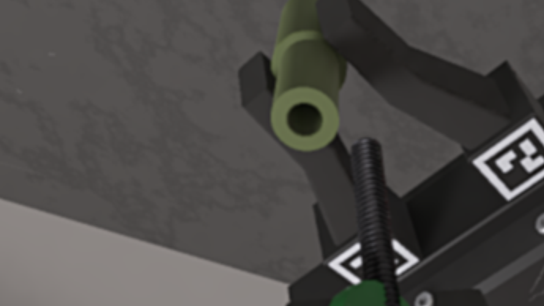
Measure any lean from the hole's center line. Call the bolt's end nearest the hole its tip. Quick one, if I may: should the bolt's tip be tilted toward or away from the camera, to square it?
Away
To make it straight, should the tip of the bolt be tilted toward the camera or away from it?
The tip should be tilted 18° away from the camera.
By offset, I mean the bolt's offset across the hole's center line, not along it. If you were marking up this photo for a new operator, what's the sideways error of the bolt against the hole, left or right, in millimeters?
Right, 9.7 mm
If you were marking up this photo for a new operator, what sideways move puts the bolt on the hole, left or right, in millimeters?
Left, 9.7 mm
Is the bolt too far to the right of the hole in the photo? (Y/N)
Y
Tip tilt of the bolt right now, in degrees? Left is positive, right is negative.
+4°
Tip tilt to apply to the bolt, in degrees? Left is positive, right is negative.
-4°
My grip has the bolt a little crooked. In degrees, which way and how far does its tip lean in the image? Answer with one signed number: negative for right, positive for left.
4°
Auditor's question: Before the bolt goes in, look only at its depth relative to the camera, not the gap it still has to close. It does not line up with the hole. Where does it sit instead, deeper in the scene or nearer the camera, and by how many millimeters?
Nearer the camera, 0.8 mm
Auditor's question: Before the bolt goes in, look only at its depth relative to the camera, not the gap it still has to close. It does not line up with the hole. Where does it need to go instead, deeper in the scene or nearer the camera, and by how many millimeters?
Deeper in the scene, 0.8 mm
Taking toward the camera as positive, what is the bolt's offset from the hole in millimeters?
0.8 mm
